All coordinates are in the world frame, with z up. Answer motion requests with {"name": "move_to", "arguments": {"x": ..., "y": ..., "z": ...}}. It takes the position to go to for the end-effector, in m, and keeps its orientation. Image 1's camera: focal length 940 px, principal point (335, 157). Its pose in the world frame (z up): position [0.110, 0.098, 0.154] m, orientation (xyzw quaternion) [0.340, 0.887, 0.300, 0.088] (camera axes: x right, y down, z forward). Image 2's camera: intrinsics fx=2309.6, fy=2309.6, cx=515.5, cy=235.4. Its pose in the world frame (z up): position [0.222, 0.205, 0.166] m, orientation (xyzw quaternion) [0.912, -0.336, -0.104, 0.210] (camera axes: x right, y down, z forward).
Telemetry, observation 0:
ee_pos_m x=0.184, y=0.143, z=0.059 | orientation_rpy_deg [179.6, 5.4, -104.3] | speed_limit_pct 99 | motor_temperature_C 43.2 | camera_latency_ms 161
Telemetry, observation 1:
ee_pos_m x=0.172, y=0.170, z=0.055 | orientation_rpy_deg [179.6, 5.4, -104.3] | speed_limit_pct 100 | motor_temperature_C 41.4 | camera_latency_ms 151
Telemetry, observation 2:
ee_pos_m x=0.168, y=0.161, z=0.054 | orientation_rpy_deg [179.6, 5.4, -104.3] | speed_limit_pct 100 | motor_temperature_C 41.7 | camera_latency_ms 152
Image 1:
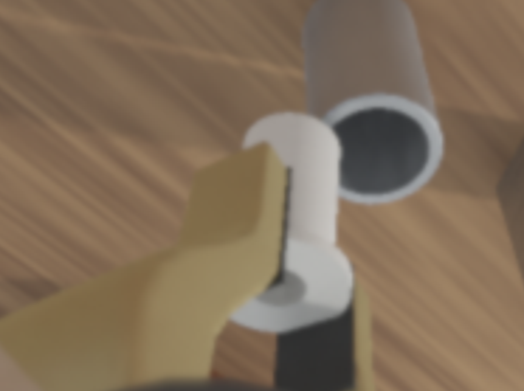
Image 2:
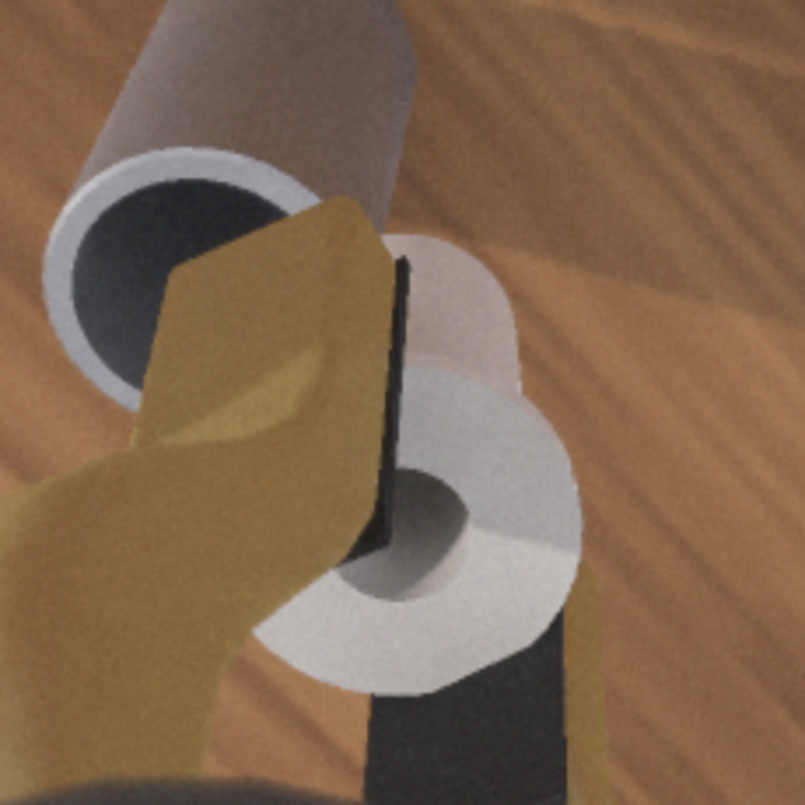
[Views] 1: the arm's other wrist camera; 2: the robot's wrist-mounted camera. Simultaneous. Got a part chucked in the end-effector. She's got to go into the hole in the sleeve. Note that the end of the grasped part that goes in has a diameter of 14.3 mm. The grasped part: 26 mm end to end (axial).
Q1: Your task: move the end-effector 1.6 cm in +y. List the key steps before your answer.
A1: Now at x=0.168, y=0.161, z=0.054
Move by x=0.000, y=0.016, z=0.000
x: 0.168 + 0.000 = 0.168
y: 0.161 + 0.016 = 0.177
z: 0.054 + 0.000 = 0.054
Answer: {"name": "move_to", "arguments": {"x": 0.168, "y": 0.177, "z": 0.054}}
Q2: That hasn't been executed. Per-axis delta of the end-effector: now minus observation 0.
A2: x=-0.016, y=0.018, z=-0.005
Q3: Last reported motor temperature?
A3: 41.7 C
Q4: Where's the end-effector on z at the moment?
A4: 0.054 m
